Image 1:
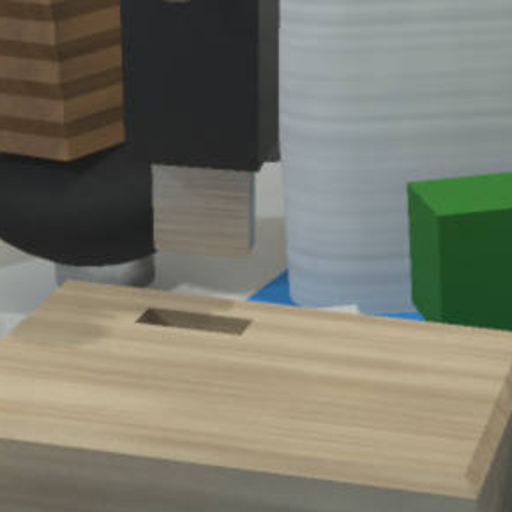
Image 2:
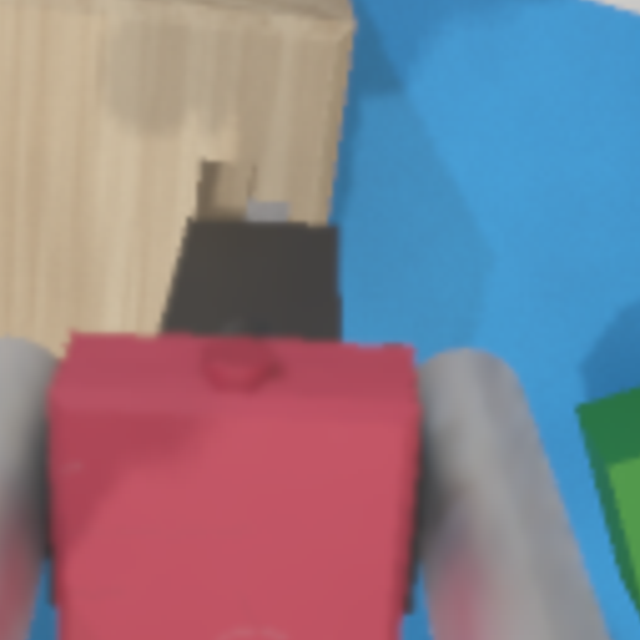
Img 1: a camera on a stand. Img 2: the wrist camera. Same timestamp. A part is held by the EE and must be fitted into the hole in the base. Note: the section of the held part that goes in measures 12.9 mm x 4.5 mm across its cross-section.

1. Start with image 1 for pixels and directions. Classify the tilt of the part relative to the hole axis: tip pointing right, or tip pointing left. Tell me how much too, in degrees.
1° right
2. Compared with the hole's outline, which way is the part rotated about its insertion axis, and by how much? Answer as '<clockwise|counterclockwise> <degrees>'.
counterclockwise 5
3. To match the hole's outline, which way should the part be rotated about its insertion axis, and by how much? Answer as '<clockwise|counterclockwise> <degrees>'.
clockwise 5
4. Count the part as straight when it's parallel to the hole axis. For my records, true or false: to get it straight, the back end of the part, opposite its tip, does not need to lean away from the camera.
False
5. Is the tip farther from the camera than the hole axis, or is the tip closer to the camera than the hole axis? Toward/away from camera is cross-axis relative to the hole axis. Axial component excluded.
Farther
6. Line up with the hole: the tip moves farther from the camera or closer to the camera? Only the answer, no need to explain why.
Closer
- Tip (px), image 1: (205, 248)
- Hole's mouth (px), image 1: (194, 321)
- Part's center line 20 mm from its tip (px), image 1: (203, 104)
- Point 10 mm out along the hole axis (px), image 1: (194, 250)
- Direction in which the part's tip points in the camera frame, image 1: [-0.05, 0.88, 0.47]
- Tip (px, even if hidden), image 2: (267, 256)
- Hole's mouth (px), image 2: (221, 225)
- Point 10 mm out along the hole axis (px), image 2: (219, 256)
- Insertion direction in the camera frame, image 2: [-0.01, -0.49, 0.87]
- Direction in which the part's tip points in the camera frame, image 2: [0.04, -0.48, 0.87]
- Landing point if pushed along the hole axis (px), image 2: (266, 229)
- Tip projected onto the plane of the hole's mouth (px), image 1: (204, 308)
